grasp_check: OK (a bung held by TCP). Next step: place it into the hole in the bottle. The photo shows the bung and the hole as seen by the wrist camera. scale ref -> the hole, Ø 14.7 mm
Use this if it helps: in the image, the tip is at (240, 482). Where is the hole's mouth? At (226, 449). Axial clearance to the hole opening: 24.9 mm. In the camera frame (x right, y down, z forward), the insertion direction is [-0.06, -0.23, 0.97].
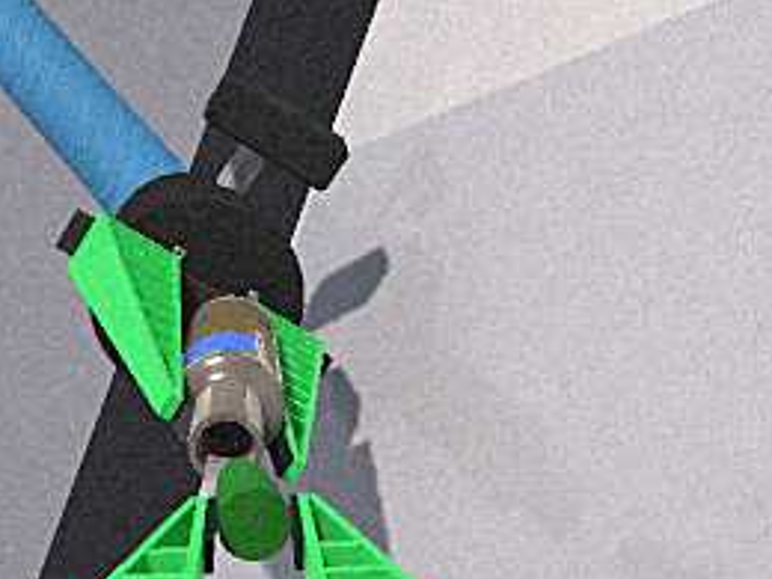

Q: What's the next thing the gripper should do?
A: Tilt the bung's back end 6 degrees left and 4 degrees farther from the camera, pivoting on its tip. Move the bung 4 mm left and 2 mm farther from the camera. Then guide it straight in.

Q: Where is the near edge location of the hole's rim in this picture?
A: (226, 420)

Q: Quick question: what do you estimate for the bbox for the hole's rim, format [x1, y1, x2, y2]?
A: [196, 420, 255, 476]

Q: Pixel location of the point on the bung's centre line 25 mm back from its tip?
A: (254, 523)

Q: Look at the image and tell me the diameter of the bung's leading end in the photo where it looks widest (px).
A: 48 px

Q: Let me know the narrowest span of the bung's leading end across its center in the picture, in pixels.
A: 45 px

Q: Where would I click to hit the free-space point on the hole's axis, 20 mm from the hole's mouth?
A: (224, 481)

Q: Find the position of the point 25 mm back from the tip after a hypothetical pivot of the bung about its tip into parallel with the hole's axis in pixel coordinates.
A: (240, 532)

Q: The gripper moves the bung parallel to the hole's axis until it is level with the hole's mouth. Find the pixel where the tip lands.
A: (241, 442)
